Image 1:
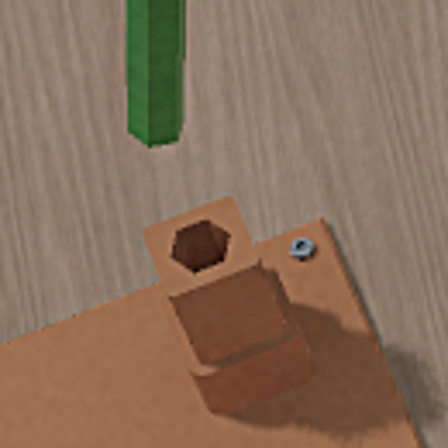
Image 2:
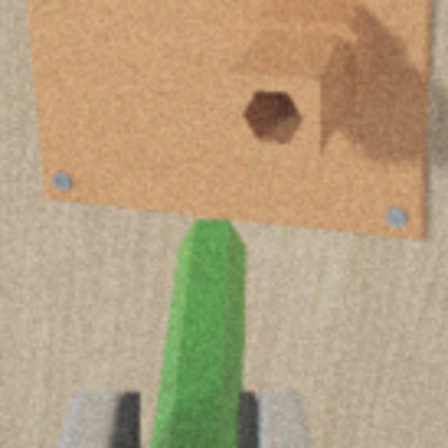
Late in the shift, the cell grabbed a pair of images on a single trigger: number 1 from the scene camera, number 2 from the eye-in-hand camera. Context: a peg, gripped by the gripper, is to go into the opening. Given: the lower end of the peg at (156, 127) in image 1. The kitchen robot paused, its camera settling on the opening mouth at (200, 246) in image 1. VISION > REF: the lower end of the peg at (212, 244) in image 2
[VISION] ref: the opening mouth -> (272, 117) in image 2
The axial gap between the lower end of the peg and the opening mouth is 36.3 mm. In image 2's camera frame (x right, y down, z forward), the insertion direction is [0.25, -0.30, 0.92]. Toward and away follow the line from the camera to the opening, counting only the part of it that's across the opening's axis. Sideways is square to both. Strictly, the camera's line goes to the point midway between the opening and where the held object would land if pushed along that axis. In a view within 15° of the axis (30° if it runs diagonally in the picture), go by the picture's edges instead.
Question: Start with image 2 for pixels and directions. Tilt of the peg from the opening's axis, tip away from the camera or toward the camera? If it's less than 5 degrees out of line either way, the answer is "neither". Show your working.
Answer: Tip at (212, 244)
30 mm back along its center line: (201, 385)
If it were straight, that would be at (129, 385)
The difference has a component of 31.9 px toward the camera
At about 7.35 px/mm, that's 31.9 / 7.35 = 4.3 mm
Its back end leans asin(4.3 / 30) = 8° that way, so its tip points away from the camera
Answer: away
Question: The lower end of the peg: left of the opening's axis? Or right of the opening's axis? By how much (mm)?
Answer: right, 2.2 mm
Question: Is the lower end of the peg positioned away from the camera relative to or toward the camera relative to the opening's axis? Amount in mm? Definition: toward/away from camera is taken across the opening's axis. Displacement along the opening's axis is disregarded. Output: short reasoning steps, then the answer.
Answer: Image 2: tip at (212, 244), opening at (272, 117)
Image 1: tip at (156, 127), opening at (200, 246)
Let g be the gap along the axis, d the offset away from image 2's camera, and s the offset to the right in image 2
s ≈ 2.2 mm
In image 2 it looks 18.5 mm out along the axis: 0.47 g + 0.88 d - 0.01 s = 18.5
In image 1 it looks 19.0 mm out along the axis: 0.58 g - 0.7 d - 0.41 s = 19.0
Solving: g = 36.3 mm, d = 1.7 mm
Answer: away, 1.7 mm
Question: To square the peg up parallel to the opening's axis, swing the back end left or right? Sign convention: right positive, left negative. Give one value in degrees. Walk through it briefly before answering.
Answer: Tip at (212, 244)
30 mm back along its center line: (201, 385)
If it were straight, that would be at (129, 385)
The difference has a component of 61.2 px right
At about 9.4 px/mm, that's 61.2 / 9.4 = 6.5 mm
Its back end leans asin(6.5 / 30) = 13° that way, so its tip points left
Answer: -13
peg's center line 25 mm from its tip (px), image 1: (155, 15)
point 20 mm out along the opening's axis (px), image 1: (170, 176)
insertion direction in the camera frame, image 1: [0.06, 0.40, 0.91]
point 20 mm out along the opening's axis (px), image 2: (238, 171)
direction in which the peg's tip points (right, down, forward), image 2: [-0.01, -0.29, 0.96]
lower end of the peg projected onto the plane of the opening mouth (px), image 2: (279, 132)
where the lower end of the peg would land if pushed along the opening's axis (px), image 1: (211, 256)
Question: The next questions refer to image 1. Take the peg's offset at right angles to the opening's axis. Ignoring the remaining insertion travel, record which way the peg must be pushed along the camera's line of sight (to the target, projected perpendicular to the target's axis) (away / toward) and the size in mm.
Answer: Away, 2.6 mm
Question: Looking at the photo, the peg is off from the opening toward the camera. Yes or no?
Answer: Yes
